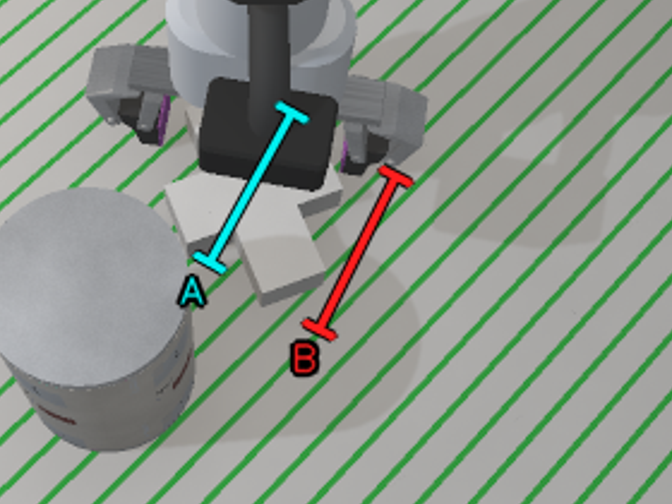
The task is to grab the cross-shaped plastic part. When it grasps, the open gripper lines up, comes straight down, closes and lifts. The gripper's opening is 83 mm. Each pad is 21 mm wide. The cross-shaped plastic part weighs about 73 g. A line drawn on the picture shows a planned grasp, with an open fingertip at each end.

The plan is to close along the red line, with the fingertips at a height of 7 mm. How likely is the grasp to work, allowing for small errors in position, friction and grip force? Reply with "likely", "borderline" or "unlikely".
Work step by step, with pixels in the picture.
Open fingertips: (319, 329) and (395, 176)
Way in: clear.
The fingers overlap it by 13 mm from their tips.
They only catch its edge, so the first finger pushes it aside.
Answer: unlikely
